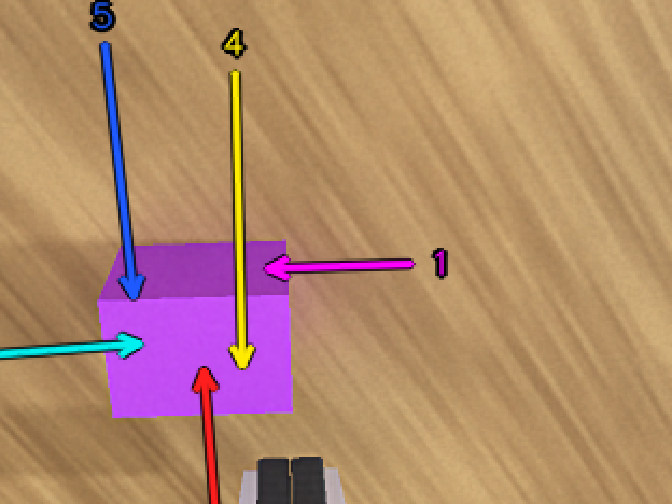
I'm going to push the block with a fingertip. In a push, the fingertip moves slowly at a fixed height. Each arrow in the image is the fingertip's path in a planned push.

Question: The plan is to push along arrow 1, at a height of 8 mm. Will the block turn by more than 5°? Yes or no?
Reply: Yes
